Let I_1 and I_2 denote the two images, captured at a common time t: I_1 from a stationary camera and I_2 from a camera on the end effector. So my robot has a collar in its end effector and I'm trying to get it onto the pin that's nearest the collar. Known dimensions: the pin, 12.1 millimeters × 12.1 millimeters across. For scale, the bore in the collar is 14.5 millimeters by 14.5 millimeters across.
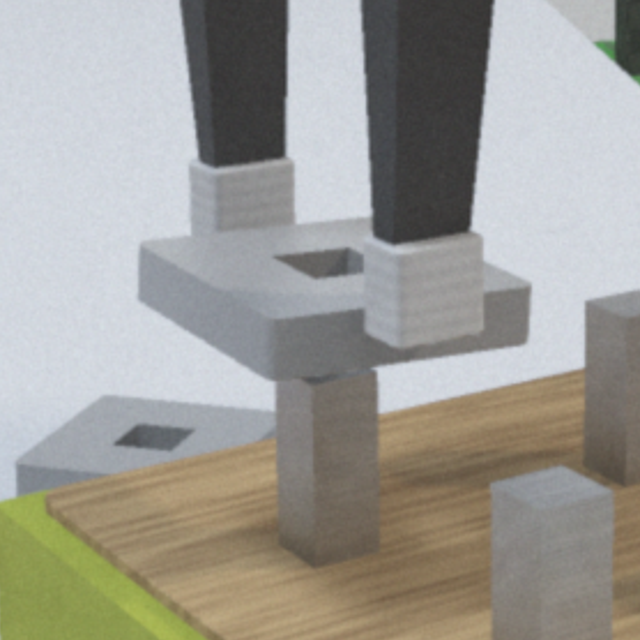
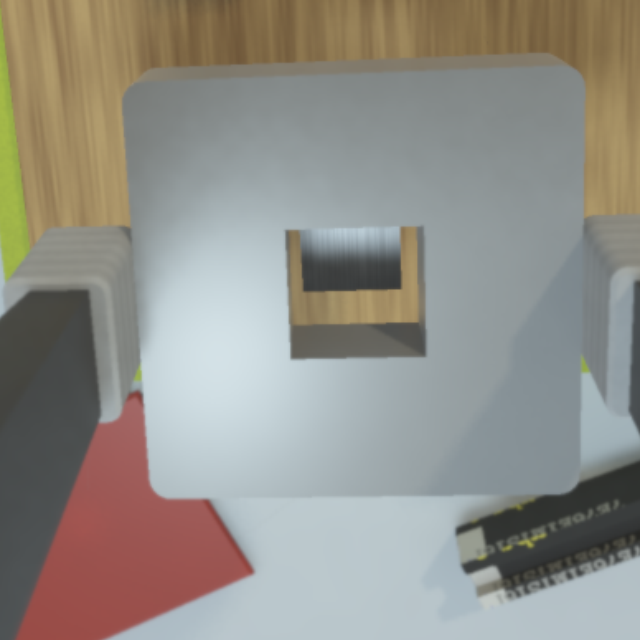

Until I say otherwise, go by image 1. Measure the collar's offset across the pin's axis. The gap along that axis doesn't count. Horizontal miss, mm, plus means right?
0.7 mm
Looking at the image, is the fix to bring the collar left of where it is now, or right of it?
The fix is to bring it left.
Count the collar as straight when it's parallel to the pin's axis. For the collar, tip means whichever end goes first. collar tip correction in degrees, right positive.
3
